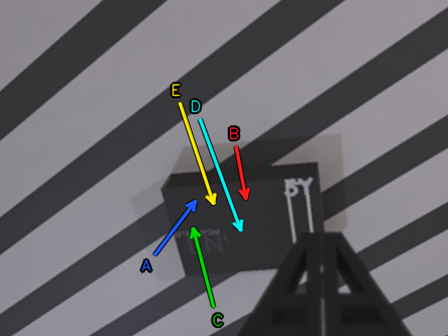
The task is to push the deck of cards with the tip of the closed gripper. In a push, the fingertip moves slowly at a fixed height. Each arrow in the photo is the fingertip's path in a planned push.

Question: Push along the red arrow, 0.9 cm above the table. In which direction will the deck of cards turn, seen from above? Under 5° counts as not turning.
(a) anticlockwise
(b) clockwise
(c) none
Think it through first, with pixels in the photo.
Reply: The push goes from [236, 147] to [245, 197].
In the photo, it goes mostly down.
The center of mass is at [250, 220].
The push's line passes through the center of mass.
Pushing down, through the center of mass, slides it with almost no turn.
Answer: c
